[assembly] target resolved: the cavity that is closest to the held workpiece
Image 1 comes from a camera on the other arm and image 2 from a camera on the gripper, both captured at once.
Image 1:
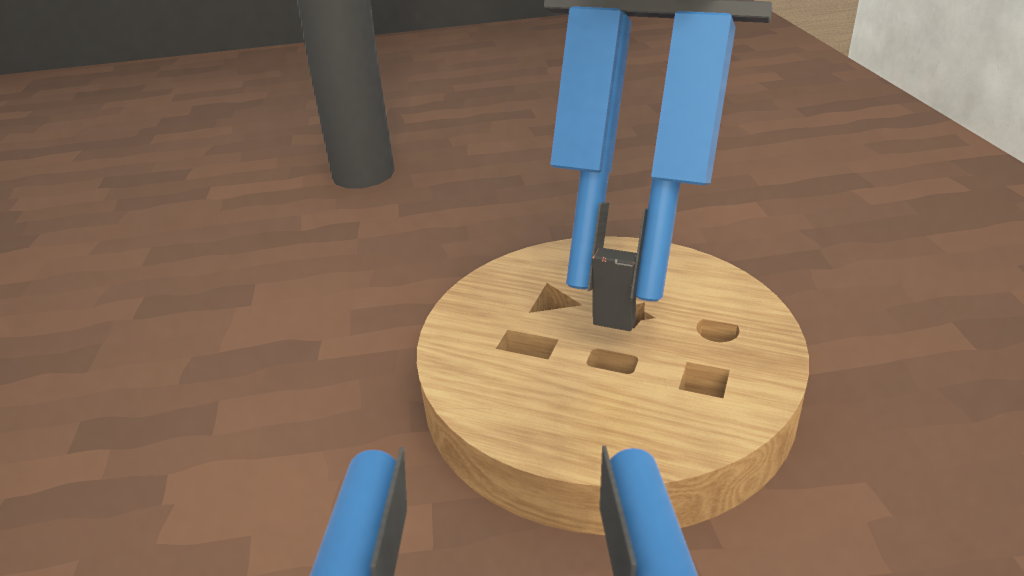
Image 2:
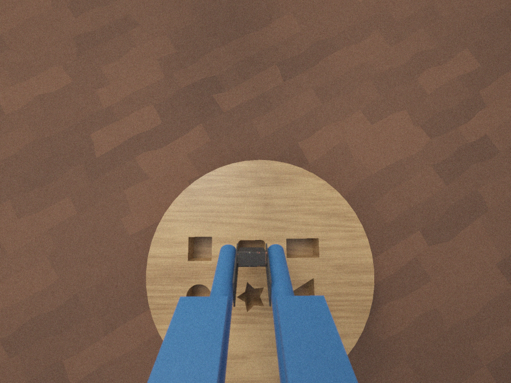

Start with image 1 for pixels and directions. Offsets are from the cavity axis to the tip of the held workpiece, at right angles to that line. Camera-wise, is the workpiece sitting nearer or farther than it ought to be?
farther
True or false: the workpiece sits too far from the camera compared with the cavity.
True
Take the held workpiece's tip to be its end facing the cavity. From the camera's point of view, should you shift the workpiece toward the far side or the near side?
The near side
